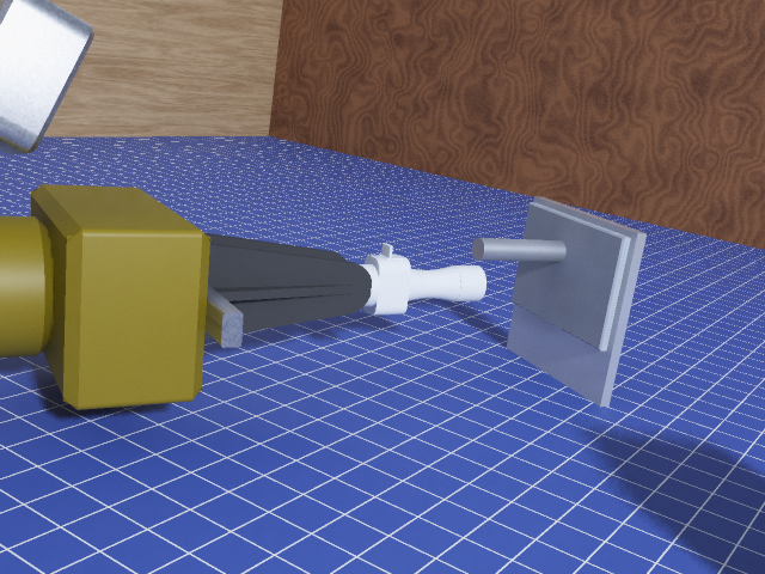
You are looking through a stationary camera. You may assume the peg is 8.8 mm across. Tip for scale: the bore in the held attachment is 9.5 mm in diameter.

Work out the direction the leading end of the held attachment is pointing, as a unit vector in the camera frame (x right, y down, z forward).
[0.90, -0.02, 0.43]
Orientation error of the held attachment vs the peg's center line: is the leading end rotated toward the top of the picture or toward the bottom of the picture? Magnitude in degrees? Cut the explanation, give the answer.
1 degree up
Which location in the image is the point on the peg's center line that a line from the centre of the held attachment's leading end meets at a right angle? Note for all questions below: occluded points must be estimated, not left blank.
(473, 248)
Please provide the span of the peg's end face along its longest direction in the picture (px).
23
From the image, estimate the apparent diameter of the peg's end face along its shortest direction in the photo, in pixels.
12
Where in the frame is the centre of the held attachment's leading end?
(477, 283)
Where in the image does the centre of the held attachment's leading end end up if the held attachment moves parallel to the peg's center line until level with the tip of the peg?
(482, 283)
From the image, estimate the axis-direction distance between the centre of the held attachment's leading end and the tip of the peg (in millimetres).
2.2
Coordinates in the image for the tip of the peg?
(477, 249)
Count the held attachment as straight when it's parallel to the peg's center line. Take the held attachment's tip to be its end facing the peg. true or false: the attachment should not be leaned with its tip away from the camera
false
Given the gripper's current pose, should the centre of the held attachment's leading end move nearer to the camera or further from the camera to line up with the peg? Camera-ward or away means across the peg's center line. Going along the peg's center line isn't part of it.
further
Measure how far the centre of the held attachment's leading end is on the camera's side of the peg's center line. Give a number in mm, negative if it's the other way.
3.6
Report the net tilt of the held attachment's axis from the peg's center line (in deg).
2
